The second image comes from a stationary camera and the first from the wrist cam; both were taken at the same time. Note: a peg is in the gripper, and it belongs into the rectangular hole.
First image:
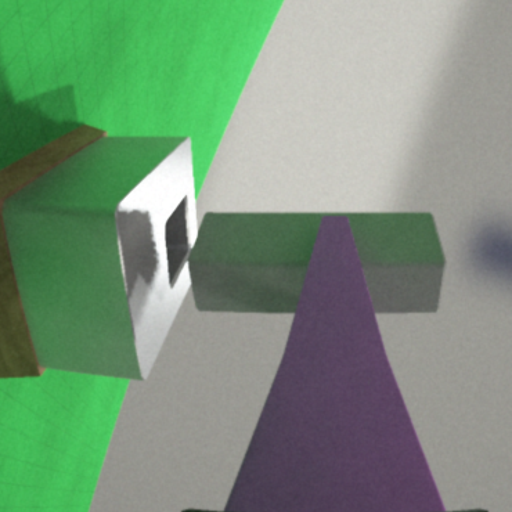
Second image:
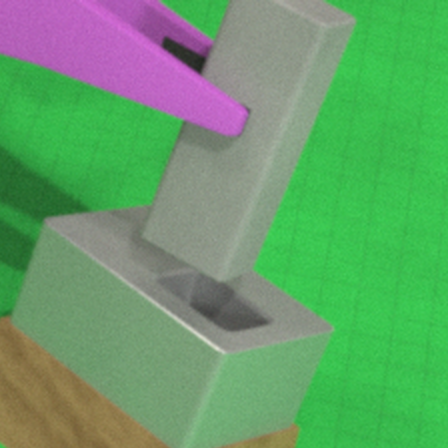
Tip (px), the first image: (200, 260)
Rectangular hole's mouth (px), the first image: (179, 239)
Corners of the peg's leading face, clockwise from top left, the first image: (204, 213), (211, 258), (196, 310), (186, 262)
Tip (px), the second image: (195, 254)
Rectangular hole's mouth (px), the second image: (213, 298)
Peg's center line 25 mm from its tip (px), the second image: (230, 167)
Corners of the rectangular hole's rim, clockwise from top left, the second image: (151, 276), (200, 268), (274, 321), (227, 331)
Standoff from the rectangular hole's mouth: 8.6 mm
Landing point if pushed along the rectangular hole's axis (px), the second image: (183, 283)
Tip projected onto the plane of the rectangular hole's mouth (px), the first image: (173, 259)

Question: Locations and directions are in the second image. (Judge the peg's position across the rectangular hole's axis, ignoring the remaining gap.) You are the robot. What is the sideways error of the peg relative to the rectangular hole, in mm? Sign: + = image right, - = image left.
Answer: -8.6 mm

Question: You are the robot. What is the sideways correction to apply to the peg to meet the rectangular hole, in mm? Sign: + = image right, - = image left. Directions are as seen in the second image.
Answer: +8.6 mm

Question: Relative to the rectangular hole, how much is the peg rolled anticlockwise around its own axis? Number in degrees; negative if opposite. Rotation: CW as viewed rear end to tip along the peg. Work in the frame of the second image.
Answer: 11

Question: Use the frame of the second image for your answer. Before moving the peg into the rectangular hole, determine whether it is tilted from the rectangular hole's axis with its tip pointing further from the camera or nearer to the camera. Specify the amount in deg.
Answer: 2° nearer

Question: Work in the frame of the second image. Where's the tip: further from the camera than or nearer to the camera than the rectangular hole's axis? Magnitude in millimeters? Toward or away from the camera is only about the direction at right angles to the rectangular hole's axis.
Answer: 2.1 mm further

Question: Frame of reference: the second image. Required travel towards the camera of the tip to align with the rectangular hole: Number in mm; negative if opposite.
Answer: 2.1

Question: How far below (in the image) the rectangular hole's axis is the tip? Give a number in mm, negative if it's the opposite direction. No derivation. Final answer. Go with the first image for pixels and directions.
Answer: 6.2
